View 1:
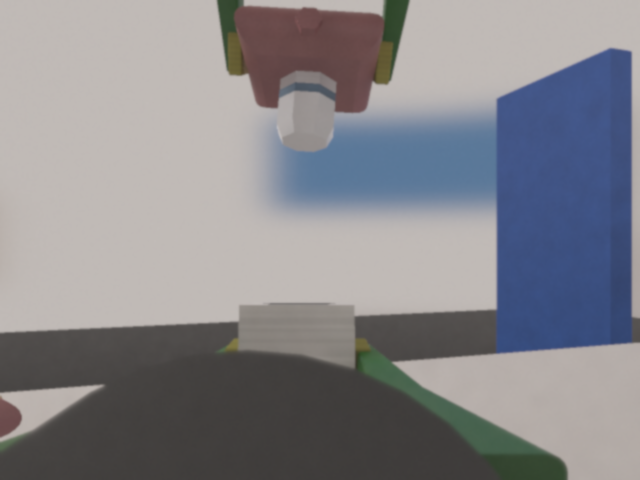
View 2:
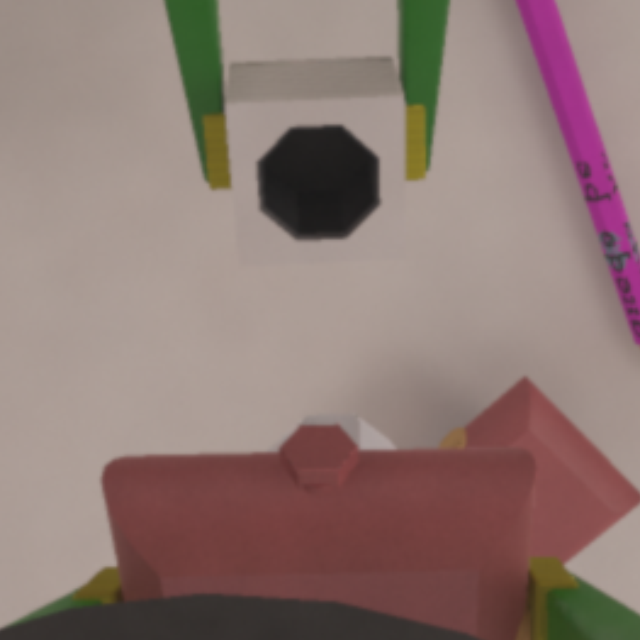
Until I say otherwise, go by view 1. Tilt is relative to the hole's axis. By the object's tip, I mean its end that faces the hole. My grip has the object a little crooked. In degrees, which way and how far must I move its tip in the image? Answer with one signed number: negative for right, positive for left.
-4°
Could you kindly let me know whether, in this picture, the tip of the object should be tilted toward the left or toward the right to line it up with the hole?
The tip should be tilted toward the right.
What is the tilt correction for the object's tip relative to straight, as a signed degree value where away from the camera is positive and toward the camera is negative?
+6°
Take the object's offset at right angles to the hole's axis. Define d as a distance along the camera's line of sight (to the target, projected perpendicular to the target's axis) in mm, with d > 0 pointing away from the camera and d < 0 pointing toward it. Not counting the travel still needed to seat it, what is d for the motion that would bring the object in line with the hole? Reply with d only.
-23
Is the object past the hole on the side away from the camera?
Yes
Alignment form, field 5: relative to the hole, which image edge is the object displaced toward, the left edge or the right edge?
Right edge
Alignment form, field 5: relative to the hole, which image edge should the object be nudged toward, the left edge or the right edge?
Left edge
